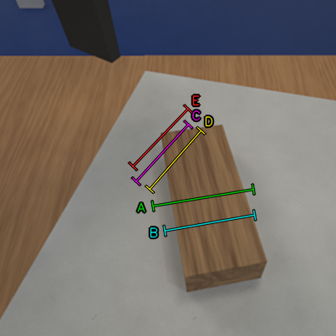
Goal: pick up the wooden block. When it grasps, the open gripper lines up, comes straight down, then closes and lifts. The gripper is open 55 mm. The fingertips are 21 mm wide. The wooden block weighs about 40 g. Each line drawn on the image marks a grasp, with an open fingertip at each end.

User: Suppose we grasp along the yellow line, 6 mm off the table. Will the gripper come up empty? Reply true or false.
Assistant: true
